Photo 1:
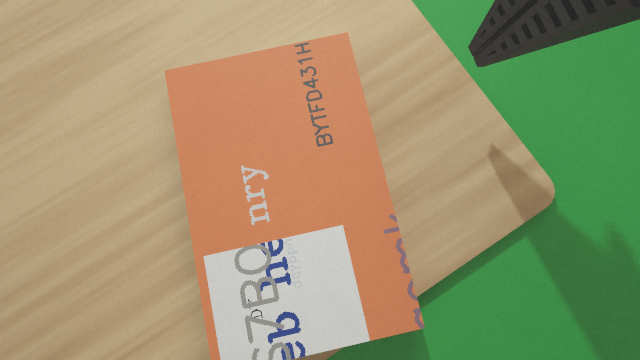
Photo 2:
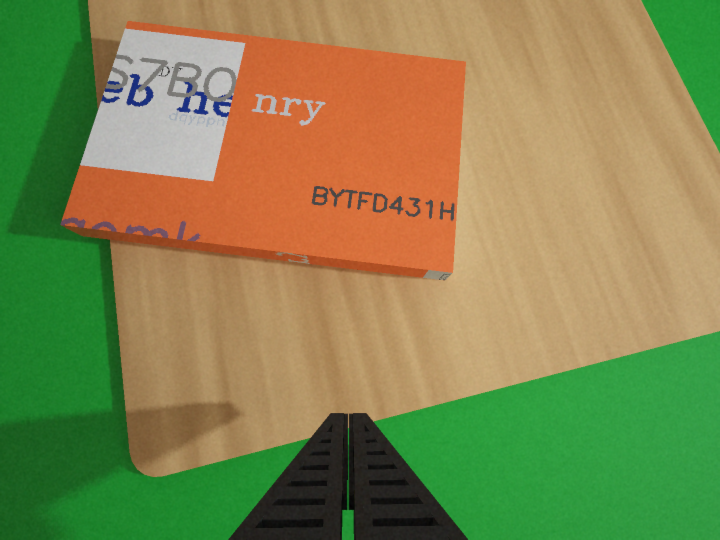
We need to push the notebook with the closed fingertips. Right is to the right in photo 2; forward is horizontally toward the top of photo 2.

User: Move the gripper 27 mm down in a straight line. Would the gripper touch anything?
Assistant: Yes.
